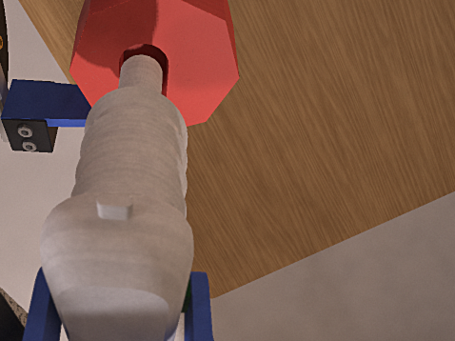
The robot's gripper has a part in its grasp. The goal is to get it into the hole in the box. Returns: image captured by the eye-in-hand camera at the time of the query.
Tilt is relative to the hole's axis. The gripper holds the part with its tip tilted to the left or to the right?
The tip is tilted to the right.
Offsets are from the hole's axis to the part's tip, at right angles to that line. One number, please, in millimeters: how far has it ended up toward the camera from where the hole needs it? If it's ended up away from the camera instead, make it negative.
+5.9 mm
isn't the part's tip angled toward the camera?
no
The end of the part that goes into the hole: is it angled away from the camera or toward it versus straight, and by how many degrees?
Away from the camera, 2°
